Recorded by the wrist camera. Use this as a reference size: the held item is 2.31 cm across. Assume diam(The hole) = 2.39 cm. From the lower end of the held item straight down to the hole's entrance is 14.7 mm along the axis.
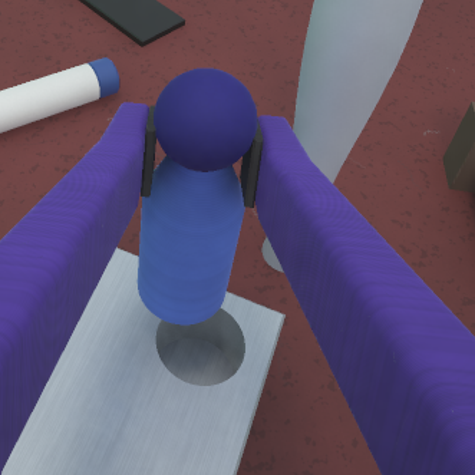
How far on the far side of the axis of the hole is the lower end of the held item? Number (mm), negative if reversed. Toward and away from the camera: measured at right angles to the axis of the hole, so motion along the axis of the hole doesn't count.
6.5

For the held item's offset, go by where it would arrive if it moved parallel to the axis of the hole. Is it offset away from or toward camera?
Away

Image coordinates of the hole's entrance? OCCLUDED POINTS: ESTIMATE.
(200, 341)

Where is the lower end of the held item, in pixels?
(181, 284)

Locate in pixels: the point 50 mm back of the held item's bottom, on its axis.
(199, 155)

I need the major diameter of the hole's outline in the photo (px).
92 px

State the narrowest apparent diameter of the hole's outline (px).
82 px

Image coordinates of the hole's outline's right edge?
(245, 351)

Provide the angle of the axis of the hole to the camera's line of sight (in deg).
28.2°

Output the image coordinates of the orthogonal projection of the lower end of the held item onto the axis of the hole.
(206, 313)

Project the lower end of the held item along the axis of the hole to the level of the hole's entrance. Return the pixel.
(177, 313)

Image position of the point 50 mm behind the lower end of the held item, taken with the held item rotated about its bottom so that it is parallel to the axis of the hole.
(201, 155)

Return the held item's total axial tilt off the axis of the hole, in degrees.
0.3°
